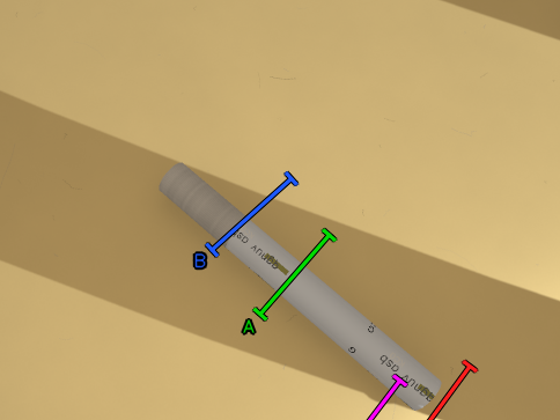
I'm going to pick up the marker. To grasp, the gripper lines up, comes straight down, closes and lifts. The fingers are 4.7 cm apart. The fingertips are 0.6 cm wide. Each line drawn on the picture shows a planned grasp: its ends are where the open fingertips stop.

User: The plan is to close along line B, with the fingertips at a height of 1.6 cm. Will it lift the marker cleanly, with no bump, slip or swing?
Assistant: No
